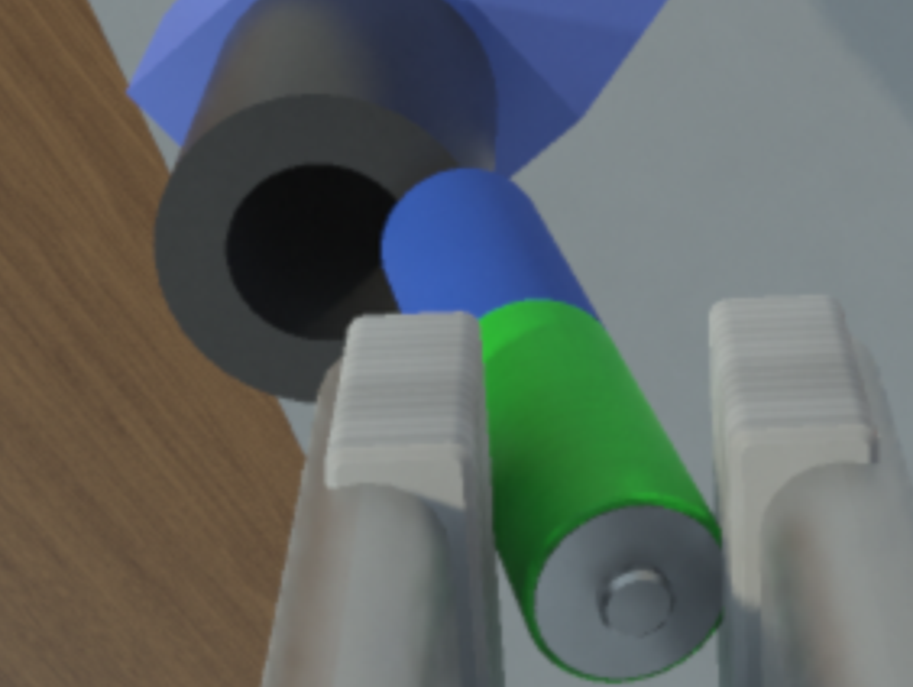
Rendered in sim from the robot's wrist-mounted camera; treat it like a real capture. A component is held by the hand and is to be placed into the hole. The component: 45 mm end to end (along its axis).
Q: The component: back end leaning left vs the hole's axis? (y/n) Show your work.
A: Tip at x=461, y=242
30 mm back along its center line: x=566, y=458
If it were straight, that would be at x=444, y=462
The difference has a component of 120.5 px right
At about 18.93 px/mm, that's 120.5 / 18.93 = 6.4 mm
Its back end leans asin(6.4 / 30) = 12° that way, so its tip points left
Final answer: No
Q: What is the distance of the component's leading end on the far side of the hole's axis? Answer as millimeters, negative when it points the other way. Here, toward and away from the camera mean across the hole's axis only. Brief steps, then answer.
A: Tip at x=461, y=242, hole at x=321, y=253
Gap along the axis ≈ 1.2 mm
Pushed straight in, it lands at x=462, y=235
Its miss has a component of 38.6 px closer to the camera
Scale that way ≈ 14.25 px/mm
Offset = 38.6 / 14.25 = 2.7 mm
Final answer: -2.7
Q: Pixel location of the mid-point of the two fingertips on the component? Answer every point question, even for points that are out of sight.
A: x=604, y=537
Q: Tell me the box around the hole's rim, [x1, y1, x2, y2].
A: [226, 163, 417, 340]
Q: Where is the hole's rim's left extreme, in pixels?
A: x=226, y=239
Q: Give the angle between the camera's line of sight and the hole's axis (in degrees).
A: 23
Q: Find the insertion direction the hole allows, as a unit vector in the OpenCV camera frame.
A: [0.01, -0.41, 0.91]
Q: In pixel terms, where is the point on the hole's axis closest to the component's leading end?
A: x=320, y=260
